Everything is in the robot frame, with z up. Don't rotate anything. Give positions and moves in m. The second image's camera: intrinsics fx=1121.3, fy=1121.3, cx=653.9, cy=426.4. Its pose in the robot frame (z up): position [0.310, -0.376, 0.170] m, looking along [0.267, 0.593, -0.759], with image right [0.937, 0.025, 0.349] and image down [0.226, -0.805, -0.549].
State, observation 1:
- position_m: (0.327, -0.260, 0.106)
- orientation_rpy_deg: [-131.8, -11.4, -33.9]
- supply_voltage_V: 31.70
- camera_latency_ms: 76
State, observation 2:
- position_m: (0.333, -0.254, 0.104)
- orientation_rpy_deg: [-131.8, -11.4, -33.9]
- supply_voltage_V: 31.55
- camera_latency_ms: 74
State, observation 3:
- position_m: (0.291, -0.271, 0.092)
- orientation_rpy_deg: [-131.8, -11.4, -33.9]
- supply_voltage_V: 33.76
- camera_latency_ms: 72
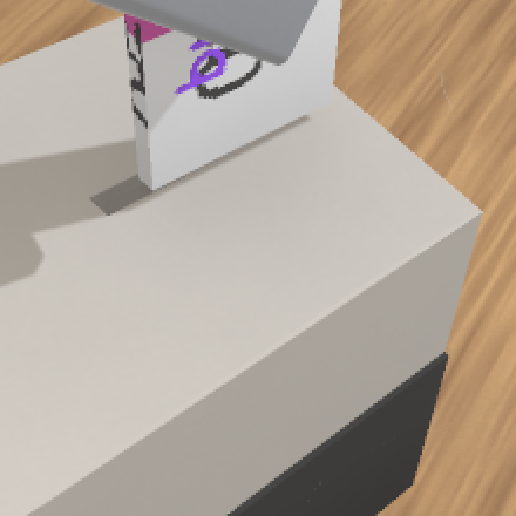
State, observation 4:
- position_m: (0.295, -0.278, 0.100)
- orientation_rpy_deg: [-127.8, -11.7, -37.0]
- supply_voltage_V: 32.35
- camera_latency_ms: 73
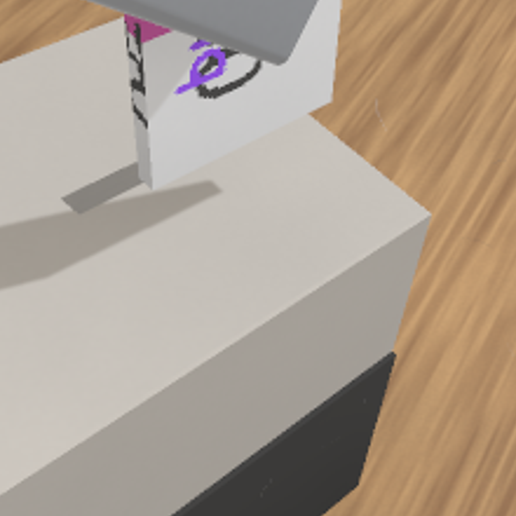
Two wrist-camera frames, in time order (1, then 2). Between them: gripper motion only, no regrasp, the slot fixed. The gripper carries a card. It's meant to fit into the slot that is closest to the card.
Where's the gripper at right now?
(0.295, -0.278, 0.100)

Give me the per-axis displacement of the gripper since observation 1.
(-0.032, -0.018, -0.006)

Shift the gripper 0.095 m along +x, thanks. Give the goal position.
(0.390, -0.278, 0.100)
